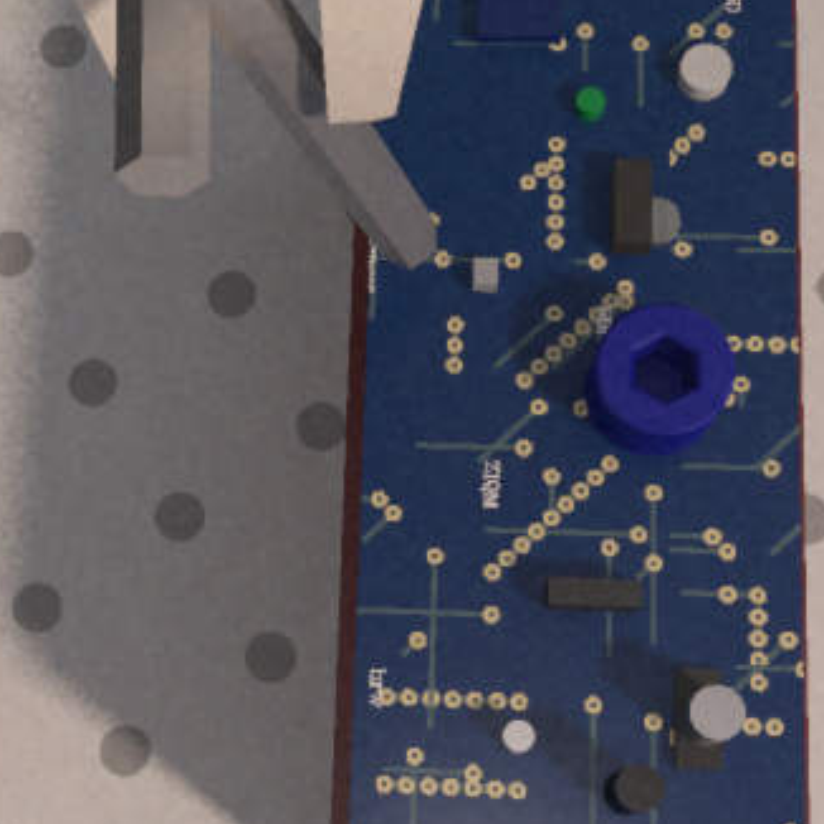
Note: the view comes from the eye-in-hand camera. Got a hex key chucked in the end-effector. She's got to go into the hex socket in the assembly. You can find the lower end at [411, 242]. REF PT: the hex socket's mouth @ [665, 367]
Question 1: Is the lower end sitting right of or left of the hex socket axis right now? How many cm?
Left, 2.93 cm
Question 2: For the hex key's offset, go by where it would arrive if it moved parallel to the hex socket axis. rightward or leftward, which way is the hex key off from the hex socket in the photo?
leftward
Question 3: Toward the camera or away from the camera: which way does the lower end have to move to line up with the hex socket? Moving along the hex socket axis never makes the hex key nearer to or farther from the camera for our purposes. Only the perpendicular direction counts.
Toward
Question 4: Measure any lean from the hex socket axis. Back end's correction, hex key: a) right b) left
a
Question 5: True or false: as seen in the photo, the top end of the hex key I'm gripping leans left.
True
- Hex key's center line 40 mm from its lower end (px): [278, 54]
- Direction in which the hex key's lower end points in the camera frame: [0.39, 0.20, 0.90]
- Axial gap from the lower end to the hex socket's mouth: 0.23 cm
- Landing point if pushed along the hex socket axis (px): [411, 251]
